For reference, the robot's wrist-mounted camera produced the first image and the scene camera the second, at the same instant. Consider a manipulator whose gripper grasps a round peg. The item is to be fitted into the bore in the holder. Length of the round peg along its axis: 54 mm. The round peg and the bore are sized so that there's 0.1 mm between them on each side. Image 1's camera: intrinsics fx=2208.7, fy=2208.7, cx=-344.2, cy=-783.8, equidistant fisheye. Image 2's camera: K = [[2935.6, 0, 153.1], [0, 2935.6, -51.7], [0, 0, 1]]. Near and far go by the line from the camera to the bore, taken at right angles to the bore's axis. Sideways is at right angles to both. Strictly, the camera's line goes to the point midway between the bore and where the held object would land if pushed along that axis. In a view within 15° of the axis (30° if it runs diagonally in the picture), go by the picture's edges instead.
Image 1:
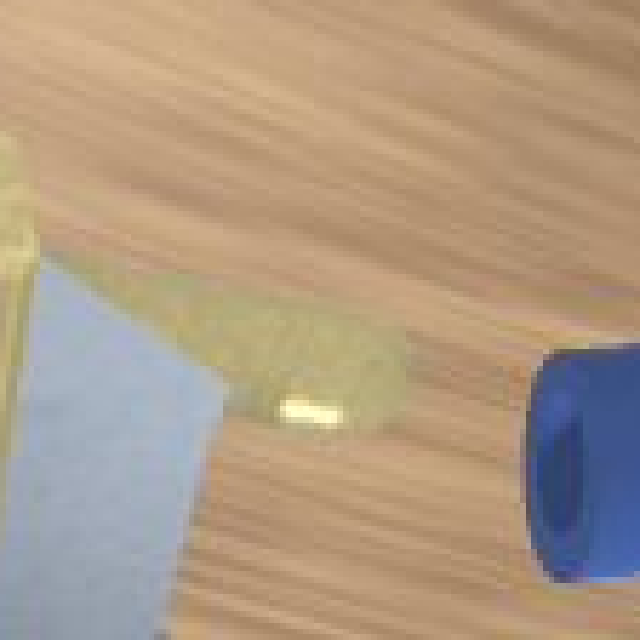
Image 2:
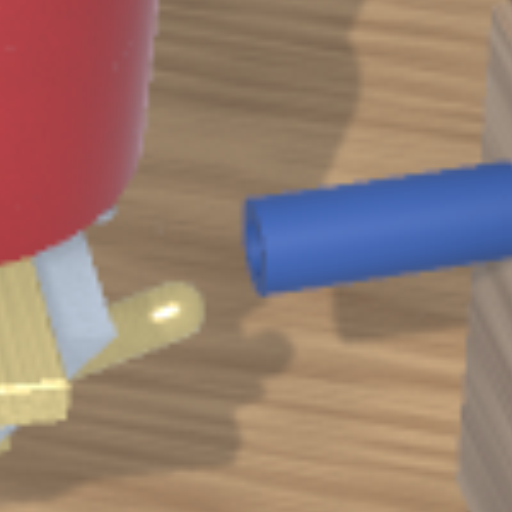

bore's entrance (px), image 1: [560, 466]
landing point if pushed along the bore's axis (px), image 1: [528, 375]
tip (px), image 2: [202, 300]
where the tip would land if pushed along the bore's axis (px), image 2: [253, 292]
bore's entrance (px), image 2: [254, 247]
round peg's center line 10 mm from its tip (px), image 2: [130, 327]

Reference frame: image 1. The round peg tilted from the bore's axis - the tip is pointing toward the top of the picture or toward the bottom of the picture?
down

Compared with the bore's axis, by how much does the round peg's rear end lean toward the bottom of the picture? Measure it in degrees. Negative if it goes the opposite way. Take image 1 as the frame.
-13.0
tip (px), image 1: [409, 383]
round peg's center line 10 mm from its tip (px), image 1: [229, 351]

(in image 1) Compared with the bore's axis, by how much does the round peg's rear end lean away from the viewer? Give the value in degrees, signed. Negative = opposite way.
11.0
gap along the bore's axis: 6.8 mm

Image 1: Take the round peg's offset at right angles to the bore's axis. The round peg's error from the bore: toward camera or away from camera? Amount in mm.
Away from camera, 5.1 mm.
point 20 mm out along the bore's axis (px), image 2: [101, 270]
